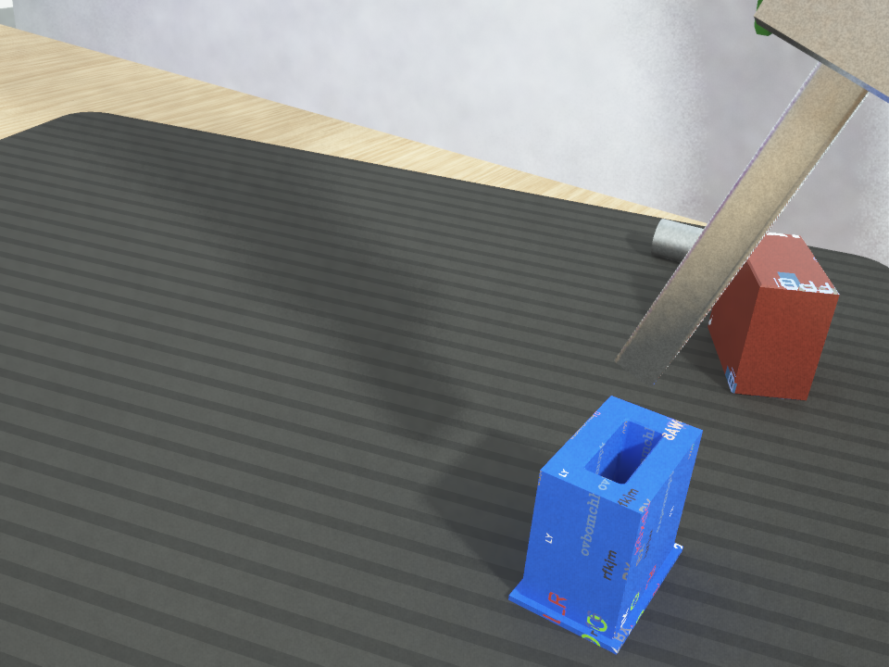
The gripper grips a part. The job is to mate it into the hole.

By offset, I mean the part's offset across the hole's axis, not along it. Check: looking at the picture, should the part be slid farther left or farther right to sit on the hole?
Farther left
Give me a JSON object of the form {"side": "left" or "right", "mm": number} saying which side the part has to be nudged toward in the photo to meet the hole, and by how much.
{"side": "left", "mm": 1.2}
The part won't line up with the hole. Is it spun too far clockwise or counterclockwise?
It's spun 2° too far counterclockwise.
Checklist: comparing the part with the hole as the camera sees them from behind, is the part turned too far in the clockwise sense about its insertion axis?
No
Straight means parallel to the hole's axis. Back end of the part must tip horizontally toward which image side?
Left
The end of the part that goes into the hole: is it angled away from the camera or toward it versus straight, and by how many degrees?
Away from the camera, 4°
